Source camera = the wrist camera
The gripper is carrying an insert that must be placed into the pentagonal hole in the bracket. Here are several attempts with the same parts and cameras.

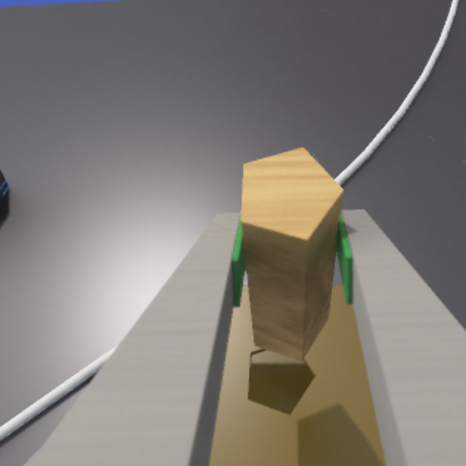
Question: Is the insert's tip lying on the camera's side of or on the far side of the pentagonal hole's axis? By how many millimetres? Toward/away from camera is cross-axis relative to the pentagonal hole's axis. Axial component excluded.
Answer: far side, 0.5 mm
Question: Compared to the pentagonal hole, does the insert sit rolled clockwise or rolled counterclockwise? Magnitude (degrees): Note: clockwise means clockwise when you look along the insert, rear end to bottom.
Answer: counterclockwise, 2°
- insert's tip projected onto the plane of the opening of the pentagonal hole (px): (290, 372)
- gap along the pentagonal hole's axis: 29.7 mm

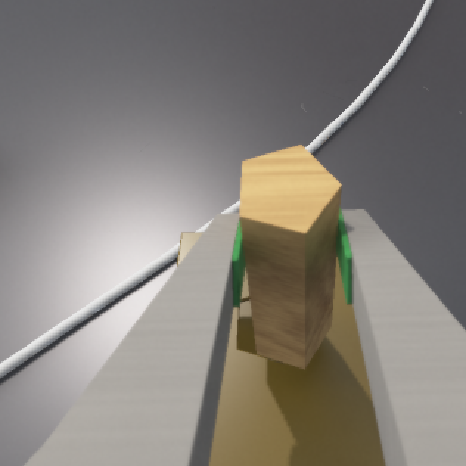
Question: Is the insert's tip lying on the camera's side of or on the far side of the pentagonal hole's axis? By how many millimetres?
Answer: camera's side, 4.0 mm
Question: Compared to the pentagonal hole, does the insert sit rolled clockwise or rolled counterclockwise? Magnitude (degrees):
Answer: 0°
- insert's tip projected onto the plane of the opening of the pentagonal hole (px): (290, 340)
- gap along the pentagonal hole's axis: 6.8 mm

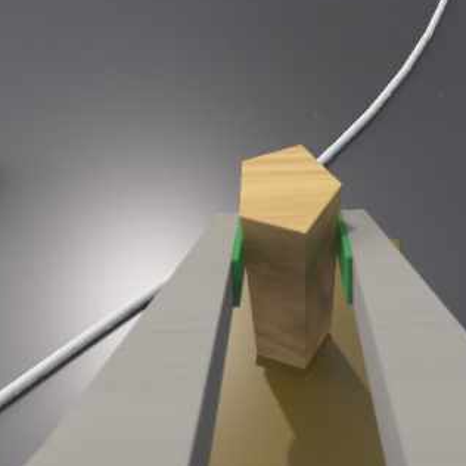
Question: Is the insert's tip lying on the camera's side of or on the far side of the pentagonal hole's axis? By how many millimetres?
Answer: far side, 0.1 mm
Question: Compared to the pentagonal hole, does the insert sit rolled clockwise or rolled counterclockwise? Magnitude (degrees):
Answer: 0°
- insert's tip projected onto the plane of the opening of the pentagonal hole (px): (290, 337)
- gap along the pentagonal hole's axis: 4.9 mm

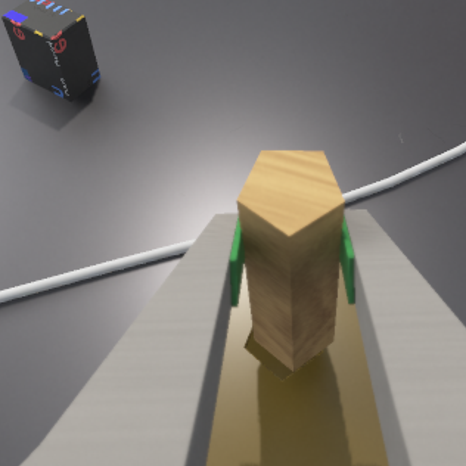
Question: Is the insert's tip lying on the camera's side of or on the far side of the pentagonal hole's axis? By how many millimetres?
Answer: camera's side, 0.8 mm
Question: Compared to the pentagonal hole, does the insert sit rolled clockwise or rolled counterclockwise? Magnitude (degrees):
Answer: counterclockwise, 1°
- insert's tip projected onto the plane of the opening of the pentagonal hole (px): (293, 340)
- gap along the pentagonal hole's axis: 7.0 mm

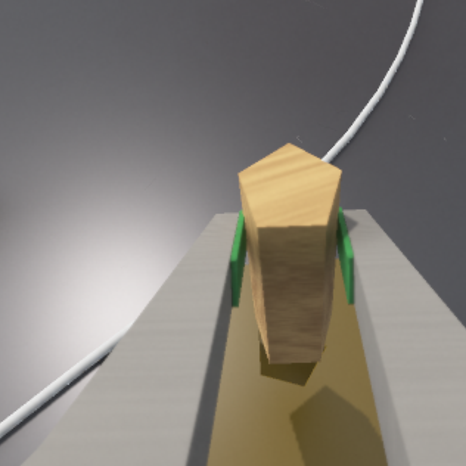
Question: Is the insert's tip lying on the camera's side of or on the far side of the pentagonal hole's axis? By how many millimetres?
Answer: camera's side, 5.2 mm
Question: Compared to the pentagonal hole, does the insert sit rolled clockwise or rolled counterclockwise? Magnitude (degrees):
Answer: counterclockwise, 15°
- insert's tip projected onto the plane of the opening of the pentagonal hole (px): (291, 371)
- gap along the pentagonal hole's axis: 24.3 mm

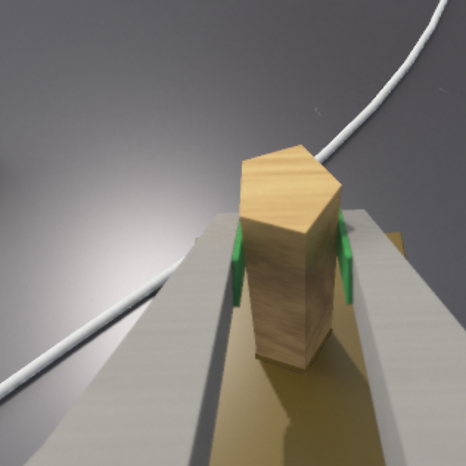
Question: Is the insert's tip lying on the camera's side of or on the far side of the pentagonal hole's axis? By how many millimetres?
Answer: 0.0 mm
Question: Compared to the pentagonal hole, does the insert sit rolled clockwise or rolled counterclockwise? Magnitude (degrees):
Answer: 0°
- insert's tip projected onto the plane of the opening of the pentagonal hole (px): (290, 331)
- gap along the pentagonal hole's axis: 1.8 mm

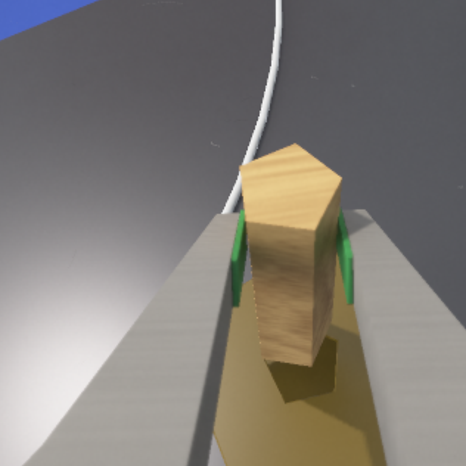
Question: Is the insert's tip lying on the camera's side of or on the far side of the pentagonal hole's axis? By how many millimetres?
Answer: far side, 3.2 mm
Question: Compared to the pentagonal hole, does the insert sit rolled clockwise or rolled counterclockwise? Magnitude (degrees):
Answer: clockwise, 19°
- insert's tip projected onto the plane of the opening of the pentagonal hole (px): (295, 347)
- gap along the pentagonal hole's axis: 11.6 mm

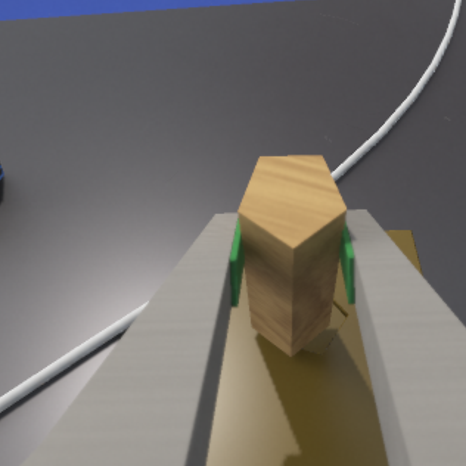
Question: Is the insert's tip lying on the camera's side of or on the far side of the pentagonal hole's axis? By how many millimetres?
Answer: camera's side, 0.8 mm
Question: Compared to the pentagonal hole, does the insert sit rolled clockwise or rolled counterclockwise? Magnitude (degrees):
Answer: clockwise, 18°
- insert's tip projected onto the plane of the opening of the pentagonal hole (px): (290, 320)
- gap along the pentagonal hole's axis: 2.7 mm
